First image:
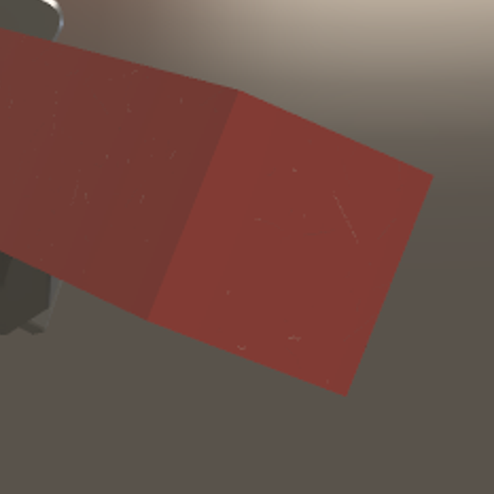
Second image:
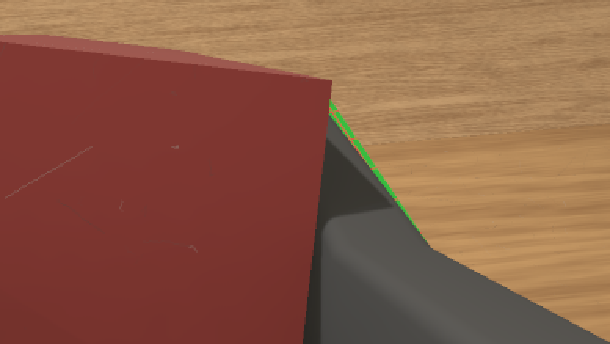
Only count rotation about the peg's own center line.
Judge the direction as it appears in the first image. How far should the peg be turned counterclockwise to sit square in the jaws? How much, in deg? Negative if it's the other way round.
-6.6

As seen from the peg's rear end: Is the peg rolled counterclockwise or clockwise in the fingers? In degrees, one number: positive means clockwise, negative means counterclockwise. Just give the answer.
6.6
